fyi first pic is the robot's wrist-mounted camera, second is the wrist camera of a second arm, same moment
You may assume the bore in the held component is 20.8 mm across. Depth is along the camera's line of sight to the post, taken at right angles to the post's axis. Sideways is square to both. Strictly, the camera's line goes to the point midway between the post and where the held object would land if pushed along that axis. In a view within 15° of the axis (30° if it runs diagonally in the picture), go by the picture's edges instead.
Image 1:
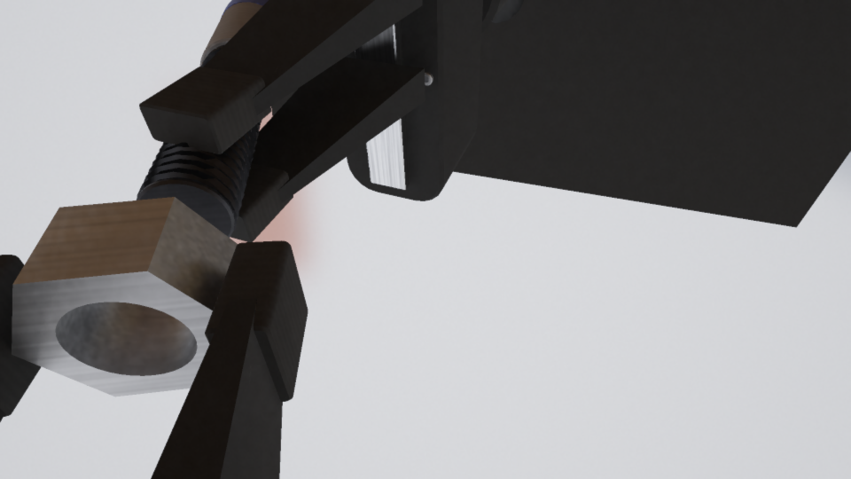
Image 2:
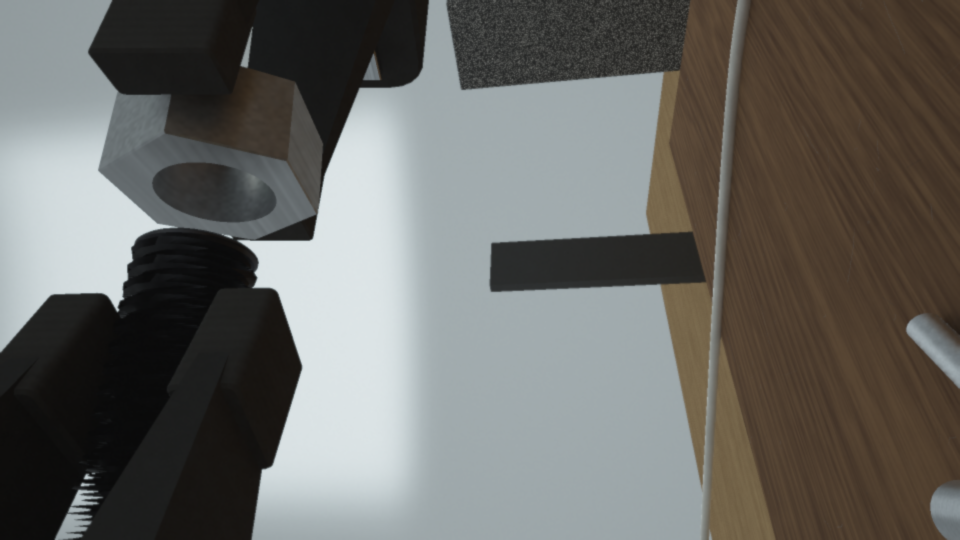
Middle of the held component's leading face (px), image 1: (156, 266)
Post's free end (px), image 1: (185, 219)
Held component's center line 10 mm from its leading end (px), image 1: (141, 308)
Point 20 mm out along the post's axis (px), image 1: (158, 292)
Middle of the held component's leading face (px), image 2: (216, 195)
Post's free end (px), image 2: (199, 252)
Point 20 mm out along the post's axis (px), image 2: (218, 155)
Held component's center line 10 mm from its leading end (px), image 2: (223, 149)
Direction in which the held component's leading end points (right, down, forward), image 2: [0.06, 0.91, -0.40]
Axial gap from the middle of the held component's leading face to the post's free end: 12.9 mm
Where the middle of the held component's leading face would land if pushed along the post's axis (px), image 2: (204, 259)
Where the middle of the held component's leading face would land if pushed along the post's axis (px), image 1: (173, 221)

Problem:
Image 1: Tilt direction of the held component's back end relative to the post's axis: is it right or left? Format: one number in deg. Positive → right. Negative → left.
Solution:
+1

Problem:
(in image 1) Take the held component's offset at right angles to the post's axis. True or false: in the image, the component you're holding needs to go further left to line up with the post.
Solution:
False

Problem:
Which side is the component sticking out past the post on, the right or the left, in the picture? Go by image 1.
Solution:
left

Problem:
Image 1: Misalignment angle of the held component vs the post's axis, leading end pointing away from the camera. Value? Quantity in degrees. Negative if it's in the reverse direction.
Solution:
-1

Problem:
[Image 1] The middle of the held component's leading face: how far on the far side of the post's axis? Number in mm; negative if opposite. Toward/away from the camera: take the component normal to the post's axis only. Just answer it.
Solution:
+1.5

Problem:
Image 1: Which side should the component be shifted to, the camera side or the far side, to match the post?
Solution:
The camera side, 1.5 mm.

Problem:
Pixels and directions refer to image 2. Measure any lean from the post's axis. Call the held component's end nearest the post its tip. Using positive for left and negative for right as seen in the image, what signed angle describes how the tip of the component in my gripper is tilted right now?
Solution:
-2°

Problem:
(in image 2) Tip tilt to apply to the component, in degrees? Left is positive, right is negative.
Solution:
+2°
